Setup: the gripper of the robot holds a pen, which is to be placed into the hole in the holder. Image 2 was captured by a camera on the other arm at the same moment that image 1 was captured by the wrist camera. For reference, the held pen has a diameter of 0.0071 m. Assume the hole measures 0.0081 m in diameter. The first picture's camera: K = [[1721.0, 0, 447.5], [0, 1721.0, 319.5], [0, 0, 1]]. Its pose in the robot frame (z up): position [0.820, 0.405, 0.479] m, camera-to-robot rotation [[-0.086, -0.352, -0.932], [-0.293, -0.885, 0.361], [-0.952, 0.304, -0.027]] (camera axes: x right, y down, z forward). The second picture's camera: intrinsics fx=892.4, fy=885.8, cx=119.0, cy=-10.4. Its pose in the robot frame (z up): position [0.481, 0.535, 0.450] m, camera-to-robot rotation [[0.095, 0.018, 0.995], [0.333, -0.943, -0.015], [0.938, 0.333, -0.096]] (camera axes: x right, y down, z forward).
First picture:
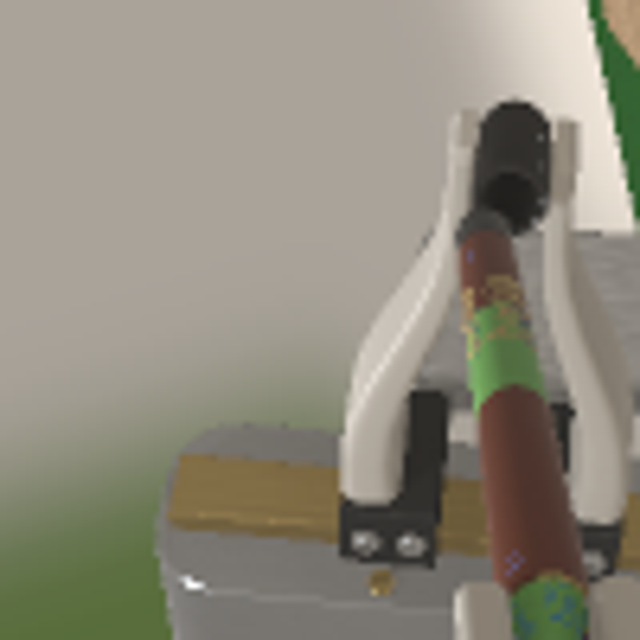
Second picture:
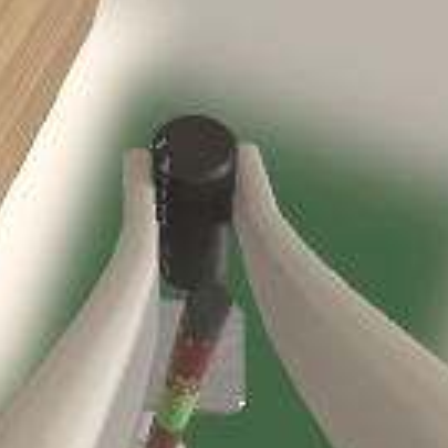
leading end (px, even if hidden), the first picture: (482, 233)
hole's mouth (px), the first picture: (509, 201)
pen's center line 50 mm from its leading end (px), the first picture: (505, 371)
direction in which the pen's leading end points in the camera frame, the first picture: [-0.03, -0.32, 0.95]
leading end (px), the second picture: (209, 299)
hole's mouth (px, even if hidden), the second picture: (191, 258)
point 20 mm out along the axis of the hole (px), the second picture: (189, 325)
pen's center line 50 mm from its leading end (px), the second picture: (178, 394)
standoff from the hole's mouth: 13.7 mm
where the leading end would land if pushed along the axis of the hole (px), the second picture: (212, 251)
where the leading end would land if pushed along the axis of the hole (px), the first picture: (487, 192)

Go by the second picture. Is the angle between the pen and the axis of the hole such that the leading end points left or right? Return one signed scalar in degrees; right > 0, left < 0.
6

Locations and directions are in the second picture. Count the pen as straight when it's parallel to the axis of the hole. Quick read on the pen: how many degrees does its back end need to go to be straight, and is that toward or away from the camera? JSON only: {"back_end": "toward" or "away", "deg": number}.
{"back_end": "toward", "deg": 7}

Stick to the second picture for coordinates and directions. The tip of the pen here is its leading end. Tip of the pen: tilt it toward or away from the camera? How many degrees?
Away, 7°

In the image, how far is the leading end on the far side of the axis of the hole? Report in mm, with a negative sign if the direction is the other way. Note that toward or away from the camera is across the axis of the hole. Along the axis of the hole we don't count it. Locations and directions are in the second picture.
1.4

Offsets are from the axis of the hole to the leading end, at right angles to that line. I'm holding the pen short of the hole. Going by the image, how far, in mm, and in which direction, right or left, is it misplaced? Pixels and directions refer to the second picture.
2.9 mm, right

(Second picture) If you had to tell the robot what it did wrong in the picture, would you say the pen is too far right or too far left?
I'd say it's too far right.

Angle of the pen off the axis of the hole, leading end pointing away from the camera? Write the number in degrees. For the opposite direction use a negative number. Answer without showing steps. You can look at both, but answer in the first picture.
8

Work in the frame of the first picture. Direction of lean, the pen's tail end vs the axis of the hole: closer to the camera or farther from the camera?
closer
